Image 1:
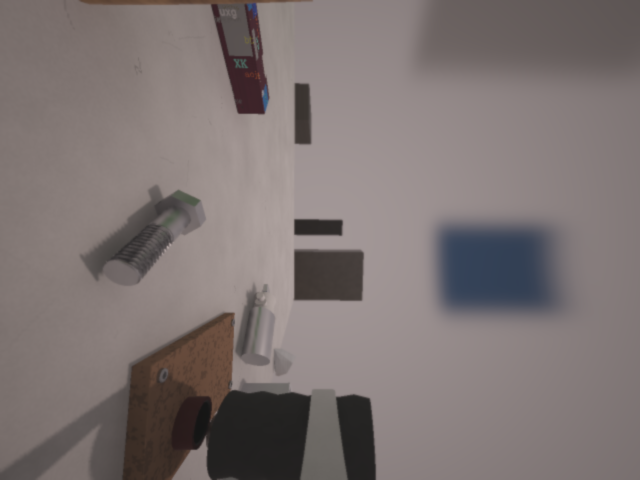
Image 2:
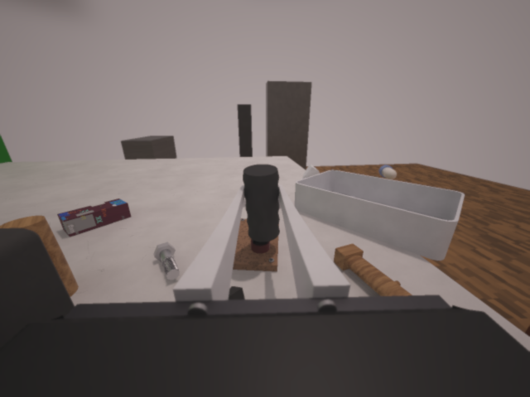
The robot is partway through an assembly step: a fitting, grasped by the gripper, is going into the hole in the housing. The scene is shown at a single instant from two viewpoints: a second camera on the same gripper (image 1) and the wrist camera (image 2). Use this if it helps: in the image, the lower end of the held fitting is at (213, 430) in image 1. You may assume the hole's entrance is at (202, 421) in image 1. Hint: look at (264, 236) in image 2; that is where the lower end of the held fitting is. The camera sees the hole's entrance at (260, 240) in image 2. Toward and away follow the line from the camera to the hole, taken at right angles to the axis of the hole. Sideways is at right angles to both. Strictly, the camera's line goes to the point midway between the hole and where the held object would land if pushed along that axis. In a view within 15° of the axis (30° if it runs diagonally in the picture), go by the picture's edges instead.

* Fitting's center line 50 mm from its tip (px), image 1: (329, 436)
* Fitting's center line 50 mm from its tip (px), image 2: (261, 189)
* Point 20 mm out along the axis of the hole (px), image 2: (260, 222)
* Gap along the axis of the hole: 4.7 mm
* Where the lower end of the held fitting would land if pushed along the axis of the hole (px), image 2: (264, 240)
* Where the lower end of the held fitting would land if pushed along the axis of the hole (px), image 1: (202, 430)

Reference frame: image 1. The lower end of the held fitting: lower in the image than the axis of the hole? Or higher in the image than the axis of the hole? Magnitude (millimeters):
Lower, 2.9 mm

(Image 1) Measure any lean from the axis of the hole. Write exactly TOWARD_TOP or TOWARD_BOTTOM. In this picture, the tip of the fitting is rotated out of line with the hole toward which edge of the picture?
TOWARD_TOP

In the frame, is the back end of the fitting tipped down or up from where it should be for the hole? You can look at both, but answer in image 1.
down

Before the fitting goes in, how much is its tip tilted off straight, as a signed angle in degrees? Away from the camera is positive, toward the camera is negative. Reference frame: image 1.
+7°

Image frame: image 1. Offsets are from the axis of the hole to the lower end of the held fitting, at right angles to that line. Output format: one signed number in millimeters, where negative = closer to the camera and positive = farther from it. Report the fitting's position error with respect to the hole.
2.4
